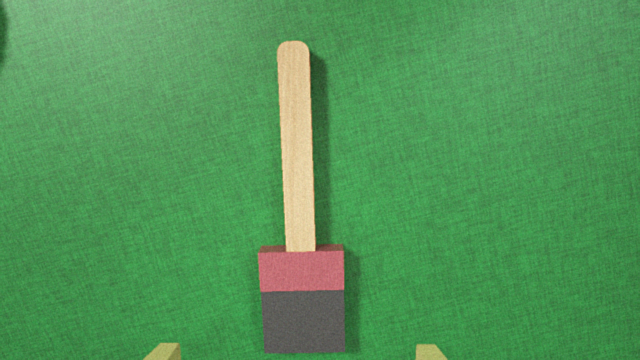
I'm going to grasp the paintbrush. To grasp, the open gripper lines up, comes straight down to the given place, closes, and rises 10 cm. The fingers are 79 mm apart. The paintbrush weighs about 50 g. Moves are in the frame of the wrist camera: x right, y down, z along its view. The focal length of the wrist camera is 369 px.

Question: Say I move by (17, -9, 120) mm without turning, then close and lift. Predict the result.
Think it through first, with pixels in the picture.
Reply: Open fingertips: (275, 256) and (394, 256)
Their height above the table: 1 mm
Way in: a finger hits the paintbrush at (265, 269).
Answer: A finger hits the paintbrush on the way in.
